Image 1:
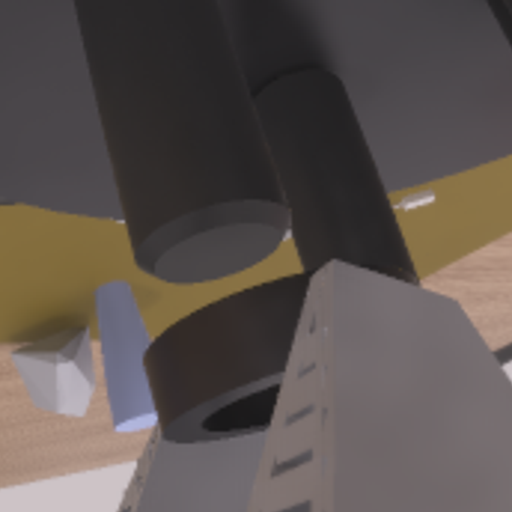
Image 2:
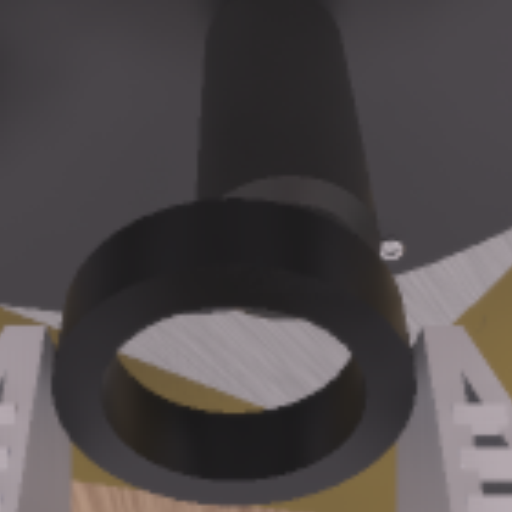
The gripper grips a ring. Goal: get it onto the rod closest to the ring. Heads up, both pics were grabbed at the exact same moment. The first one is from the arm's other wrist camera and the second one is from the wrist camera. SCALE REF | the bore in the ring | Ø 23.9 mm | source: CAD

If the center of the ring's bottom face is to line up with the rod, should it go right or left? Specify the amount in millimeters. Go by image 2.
5.7 mm right
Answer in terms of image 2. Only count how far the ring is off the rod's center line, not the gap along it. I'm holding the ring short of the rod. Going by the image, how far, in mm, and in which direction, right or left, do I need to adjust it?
5.7 mm, right
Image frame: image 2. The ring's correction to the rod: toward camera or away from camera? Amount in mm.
Away from camera, 2.0 mm.
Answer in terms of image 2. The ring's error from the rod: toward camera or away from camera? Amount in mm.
Toward camera, 2.0 mm.
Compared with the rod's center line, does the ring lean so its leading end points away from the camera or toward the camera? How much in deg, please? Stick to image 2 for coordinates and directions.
0.4 deg toward
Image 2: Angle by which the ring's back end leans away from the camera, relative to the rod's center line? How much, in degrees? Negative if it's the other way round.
+0.4
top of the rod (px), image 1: [218, 255]
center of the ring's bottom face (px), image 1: [280, 325]
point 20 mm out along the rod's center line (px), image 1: [263, 406]
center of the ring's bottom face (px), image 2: [234, 333]
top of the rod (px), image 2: [288, 264]
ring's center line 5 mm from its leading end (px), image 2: [233, 371]
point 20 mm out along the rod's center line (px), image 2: [296, 406]
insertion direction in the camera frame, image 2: [0.00, -0.78, 0.63]
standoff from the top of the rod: 12.2 mm
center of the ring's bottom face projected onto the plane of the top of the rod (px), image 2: [234, 251]
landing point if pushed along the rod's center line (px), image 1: [251, 232]
